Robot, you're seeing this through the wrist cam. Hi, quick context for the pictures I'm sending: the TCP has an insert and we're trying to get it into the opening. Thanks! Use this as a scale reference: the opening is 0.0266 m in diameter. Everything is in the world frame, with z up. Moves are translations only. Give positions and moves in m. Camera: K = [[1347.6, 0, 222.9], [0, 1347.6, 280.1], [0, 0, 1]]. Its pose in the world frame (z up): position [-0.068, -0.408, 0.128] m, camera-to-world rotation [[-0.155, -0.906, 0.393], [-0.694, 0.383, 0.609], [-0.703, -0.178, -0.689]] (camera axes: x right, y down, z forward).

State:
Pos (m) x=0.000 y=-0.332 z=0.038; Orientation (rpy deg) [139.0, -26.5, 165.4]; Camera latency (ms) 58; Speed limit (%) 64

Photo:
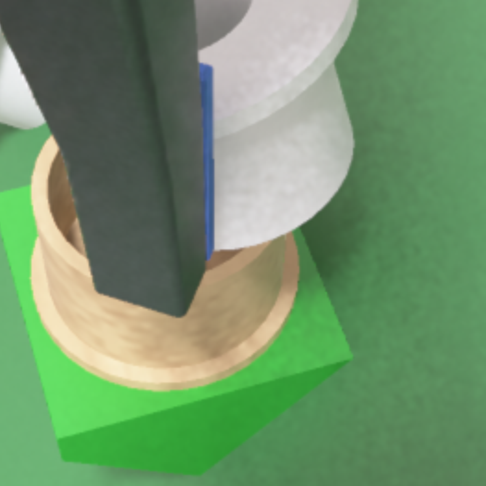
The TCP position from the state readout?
x=0.000 y=-0.332 z=0.038

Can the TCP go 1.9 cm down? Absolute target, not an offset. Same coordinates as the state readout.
x=0.000 y=-0.332 z=0.019

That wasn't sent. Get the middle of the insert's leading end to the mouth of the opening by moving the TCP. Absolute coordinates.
x=0.007 y=-0.315 z=0.032
